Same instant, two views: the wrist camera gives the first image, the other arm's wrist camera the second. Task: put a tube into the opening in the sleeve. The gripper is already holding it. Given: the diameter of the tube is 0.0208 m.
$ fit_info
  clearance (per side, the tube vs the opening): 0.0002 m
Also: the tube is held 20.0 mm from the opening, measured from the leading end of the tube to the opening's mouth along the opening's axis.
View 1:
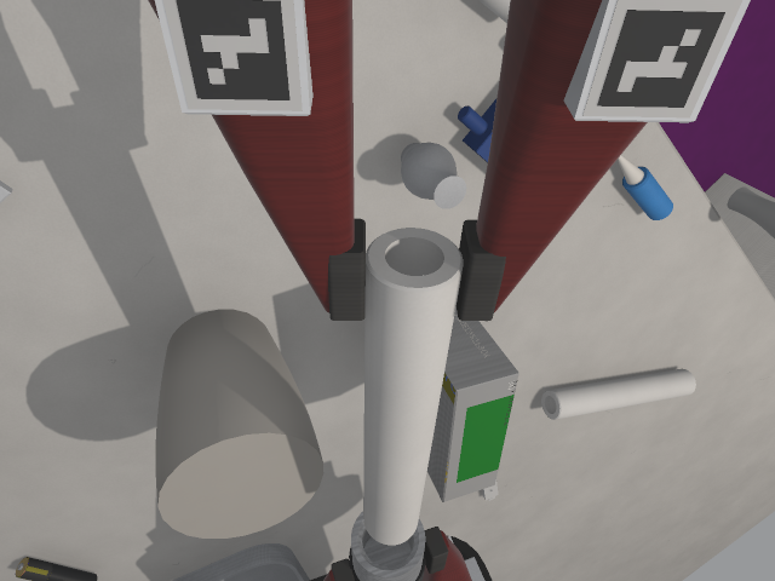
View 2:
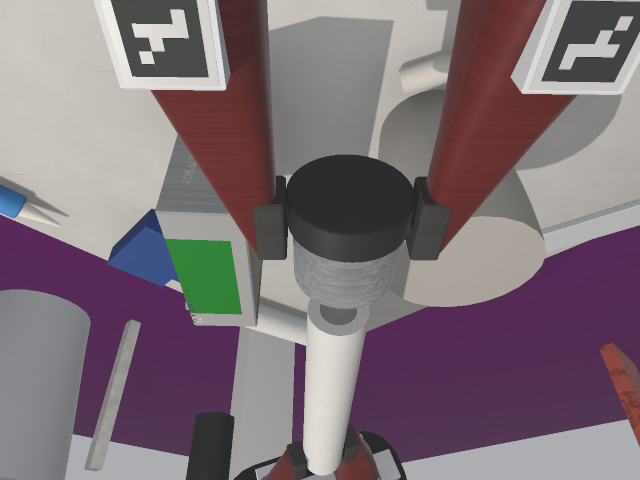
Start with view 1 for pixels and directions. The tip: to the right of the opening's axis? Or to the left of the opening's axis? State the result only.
Right

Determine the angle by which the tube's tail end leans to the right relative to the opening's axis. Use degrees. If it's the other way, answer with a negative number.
+1
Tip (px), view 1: (390, 517)
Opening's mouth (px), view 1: (388, 537)
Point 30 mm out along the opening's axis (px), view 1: (389, 504)
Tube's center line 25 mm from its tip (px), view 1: (393, 486)
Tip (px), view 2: (338, 309)
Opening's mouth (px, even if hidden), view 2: (343, 268)
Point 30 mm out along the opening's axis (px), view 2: (338, 325)
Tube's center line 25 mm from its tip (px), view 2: (333, 349)
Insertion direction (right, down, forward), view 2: [0.02, -0.71, -0.71]
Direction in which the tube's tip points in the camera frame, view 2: [0.04, -0.71, -0.70]
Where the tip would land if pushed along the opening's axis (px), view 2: (341, 270)
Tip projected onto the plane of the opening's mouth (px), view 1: (389, 538)
